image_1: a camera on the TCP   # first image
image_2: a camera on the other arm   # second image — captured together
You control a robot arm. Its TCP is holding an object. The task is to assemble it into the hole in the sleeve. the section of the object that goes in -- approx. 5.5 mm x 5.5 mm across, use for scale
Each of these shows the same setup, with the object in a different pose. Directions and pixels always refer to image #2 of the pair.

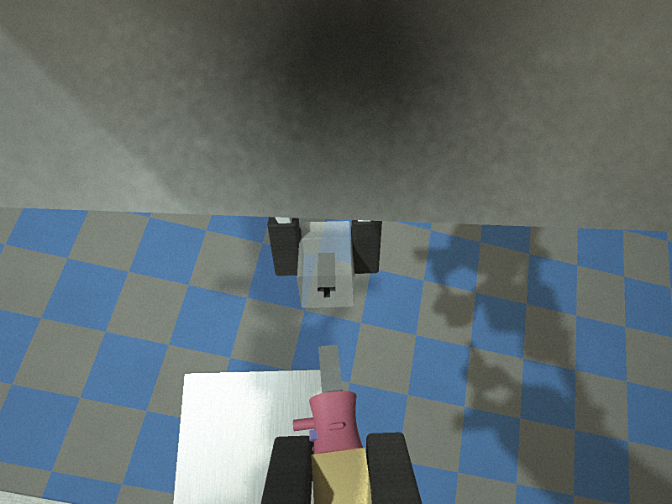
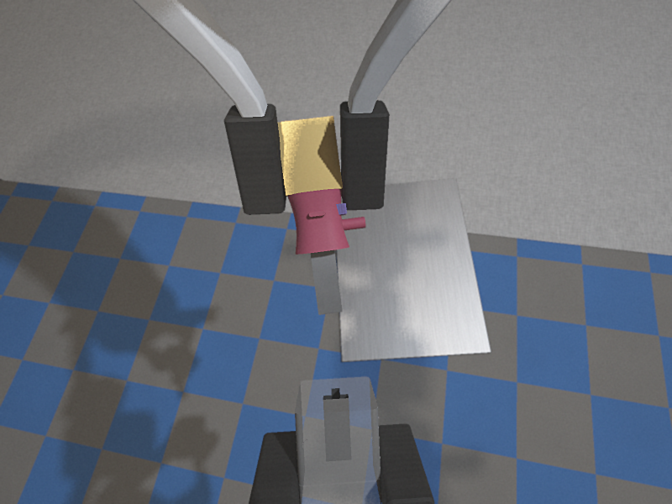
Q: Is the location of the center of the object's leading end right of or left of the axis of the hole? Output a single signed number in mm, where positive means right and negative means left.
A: 0

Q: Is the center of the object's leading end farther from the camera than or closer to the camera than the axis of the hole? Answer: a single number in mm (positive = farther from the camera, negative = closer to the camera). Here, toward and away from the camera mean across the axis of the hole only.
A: 1

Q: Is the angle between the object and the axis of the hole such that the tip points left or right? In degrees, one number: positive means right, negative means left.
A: 5
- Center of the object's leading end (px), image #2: (330, 311)
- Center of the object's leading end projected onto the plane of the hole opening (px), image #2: (334, 391)
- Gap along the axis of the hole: 19 mm

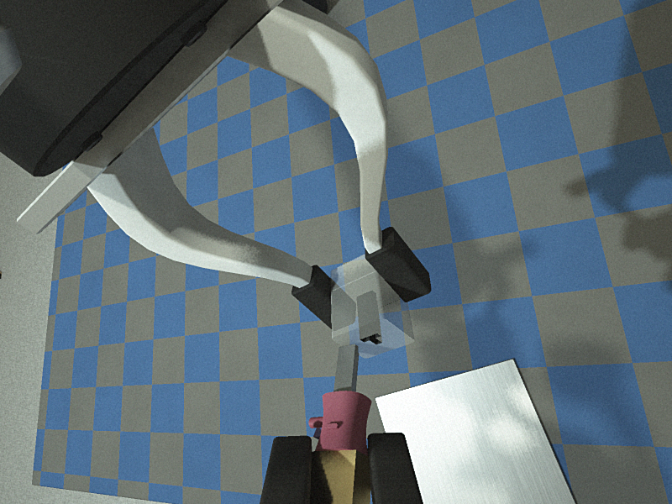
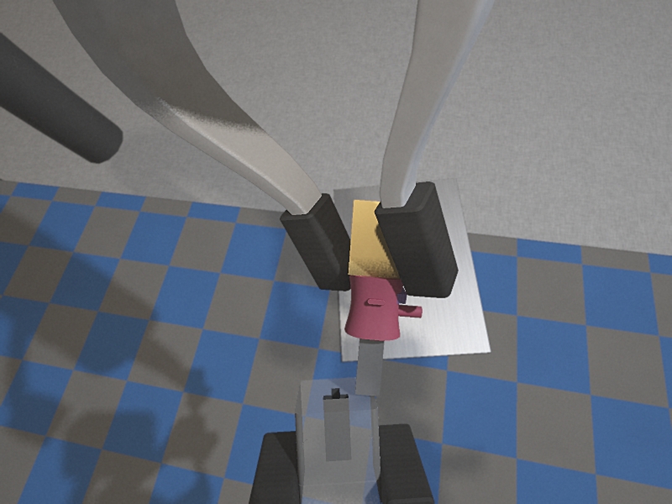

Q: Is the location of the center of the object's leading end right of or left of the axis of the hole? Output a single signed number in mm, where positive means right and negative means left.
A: 7

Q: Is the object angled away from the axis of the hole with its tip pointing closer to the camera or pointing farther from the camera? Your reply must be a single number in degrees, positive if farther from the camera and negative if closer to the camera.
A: 5

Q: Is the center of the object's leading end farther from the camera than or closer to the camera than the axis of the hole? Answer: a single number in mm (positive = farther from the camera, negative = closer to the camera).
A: 0

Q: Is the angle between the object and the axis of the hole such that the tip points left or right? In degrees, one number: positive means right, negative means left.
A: -7
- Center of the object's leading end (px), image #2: (366, 389)
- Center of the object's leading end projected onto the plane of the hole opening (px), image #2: (367, 392)
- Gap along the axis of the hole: 1 mm

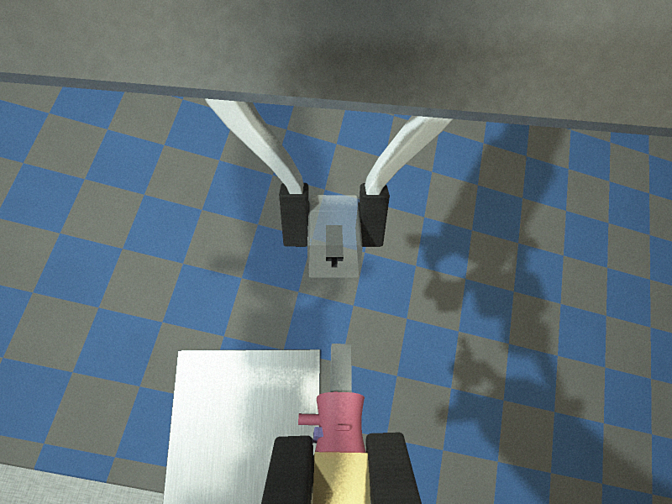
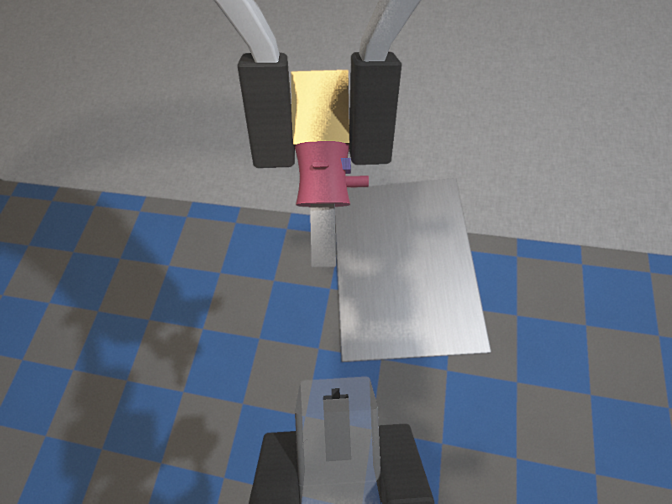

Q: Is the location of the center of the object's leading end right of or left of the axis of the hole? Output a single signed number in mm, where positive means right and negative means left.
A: -1

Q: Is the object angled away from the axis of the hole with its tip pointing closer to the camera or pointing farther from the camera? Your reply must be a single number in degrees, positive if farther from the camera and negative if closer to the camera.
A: -1

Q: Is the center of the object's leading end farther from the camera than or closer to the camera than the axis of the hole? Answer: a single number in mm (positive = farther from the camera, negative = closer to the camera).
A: 2

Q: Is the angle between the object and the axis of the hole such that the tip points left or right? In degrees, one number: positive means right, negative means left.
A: -2
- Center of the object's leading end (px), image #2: (324, 266)
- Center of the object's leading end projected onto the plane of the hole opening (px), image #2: (330, 390)
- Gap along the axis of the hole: 30 mm

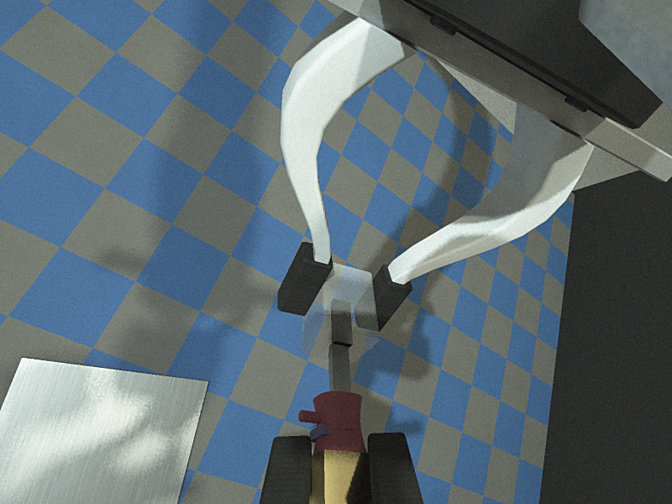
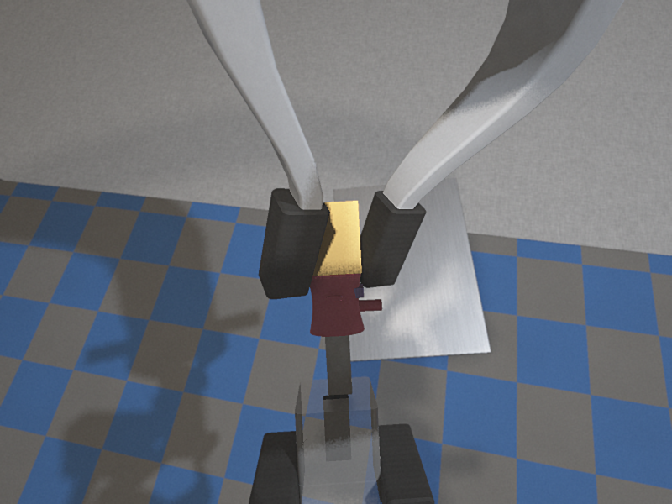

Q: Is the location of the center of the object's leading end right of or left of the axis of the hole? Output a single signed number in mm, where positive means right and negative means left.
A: 1

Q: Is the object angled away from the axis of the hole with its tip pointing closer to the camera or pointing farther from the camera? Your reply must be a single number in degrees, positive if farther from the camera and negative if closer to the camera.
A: 0

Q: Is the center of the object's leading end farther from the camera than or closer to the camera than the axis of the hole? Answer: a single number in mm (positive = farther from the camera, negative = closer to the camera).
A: 0

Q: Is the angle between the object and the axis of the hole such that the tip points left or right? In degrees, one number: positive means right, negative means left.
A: 1
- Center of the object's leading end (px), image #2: (340, 389)
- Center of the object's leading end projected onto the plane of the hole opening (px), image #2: (340, 392)
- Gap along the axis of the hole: 1 mm
